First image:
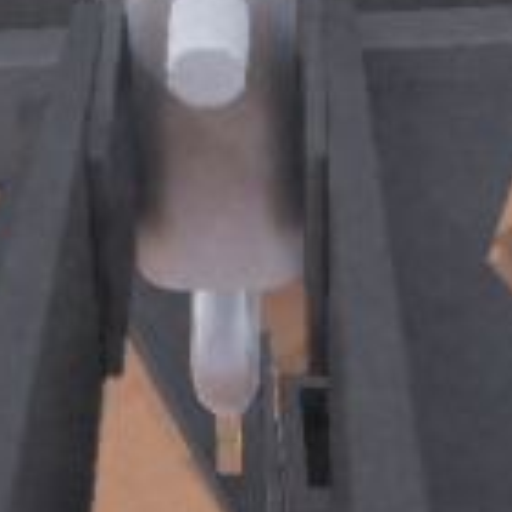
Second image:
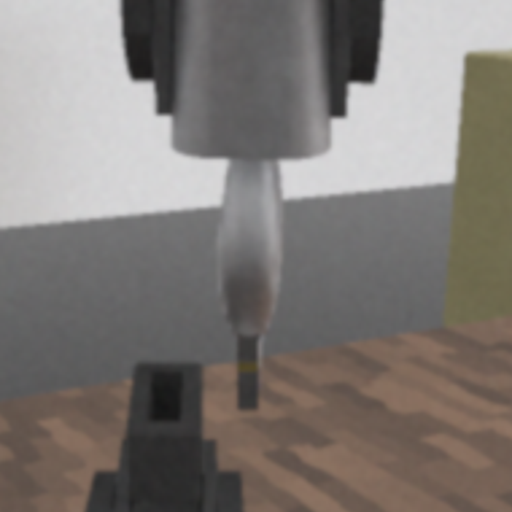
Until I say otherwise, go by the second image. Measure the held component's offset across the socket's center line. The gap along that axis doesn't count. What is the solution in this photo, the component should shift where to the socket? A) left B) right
A

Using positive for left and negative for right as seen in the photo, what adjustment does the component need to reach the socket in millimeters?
+7.0 mm

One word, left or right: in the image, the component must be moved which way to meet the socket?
left

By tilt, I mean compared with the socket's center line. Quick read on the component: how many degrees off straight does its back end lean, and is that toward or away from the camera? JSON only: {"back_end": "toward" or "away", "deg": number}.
{"back_end": "toward", "deg": 2.5}

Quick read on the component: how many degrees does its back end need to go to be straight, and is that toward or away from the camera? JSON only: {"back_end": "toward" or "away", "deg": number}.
{"back_end": "away", "deg": 2.5}

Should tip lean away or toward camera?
toward
